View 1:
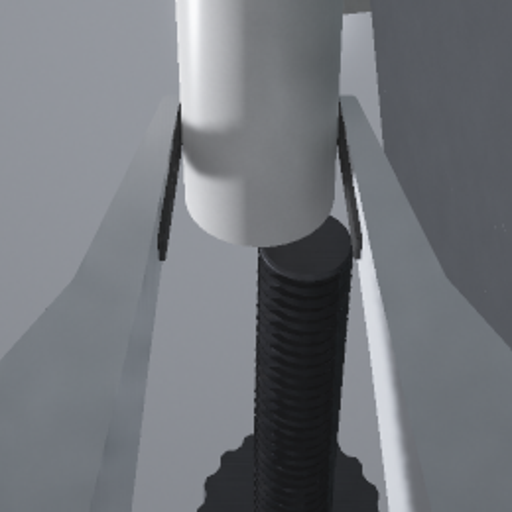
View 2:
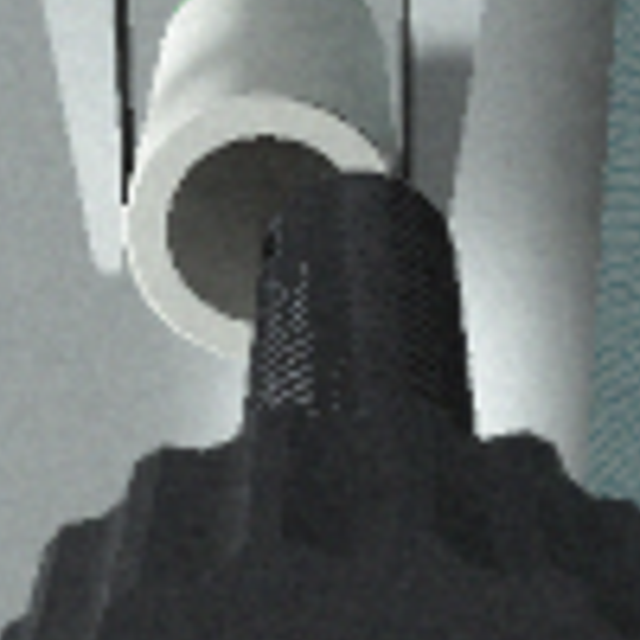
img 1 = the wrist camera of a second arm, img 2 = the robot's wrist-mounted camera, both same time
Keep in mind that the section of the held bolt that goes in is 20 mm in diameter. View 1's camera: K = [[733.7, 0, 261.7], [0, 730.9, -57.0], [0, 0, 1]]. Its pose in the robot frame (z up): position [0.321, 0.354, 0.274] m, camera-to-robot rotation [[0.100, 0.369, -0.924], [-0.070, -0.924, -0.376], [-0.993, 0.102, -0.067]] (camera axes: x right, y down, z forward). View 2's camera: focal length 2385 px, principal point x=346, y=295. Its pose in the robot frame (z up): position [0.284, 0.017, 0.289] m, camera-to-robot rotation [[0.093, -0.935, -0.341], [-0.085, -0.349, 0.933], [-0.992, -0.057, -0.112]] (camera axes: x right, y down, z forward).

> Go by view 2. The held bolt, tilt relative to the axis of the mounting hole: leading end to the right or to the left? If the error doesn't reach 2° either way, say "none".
none
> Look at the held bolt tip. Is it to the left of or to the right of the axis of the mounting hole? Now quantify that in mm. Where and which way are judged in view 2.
Right, 9.4 mm
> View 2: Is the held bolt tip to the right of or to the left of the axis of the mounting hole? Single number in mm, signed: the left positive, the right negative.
-9.4
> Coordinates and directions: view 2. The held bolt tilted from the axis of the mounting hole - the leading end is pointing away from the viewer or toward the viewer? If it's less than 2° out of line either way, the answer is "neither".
neither
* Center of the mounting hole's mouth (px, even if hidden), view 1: x=259, y=192
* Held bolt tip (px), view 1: x=306, y=239
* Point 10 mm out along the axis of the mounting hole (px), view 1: x=259, y=231
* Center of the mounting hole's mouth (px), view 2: x=265, y=231
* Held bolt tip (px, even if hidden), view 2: x=357, y=259
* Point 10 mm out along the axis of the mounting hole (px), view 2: x=264, y=262
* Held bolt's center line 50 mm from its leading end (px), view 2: x=358, y=468
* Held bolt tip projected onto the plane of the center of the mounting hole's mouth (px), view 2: x=355, y=223
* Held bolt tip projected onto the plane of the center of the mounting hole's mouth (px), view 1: x=307, y=195
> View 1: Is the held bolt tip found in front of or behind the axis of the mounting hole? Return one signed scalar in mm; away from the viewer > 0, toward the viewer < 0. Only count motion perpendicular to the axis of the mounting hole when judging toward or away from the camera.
-0.4
